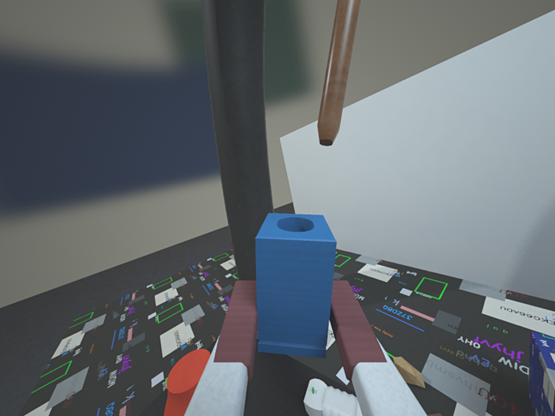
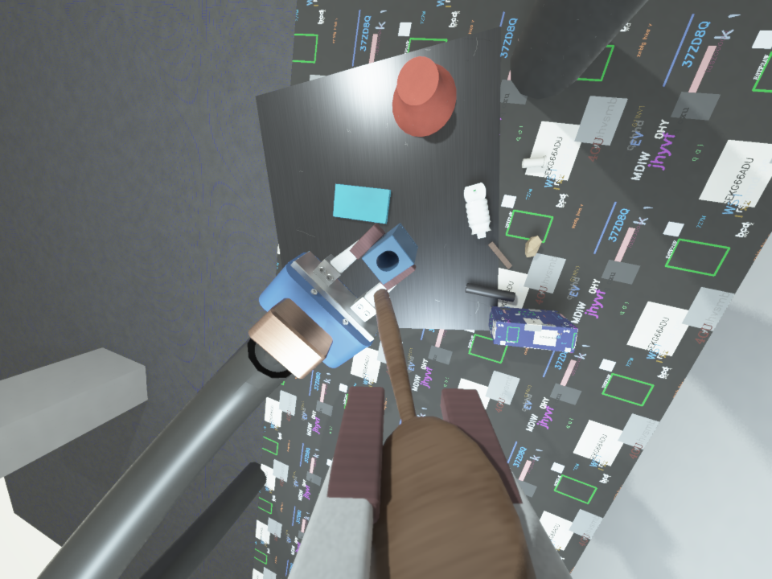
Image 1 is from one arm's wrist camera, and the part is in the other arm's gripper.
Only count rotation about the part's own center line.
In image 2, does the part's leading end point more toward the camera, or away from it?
Away

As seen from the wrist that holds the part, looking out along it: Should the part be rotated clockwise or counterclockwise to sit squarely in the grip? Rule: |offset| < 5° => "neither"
Clockwise

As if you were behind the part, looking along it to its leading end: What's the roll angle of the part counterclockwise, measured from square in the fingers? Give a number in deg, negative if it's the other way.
+27
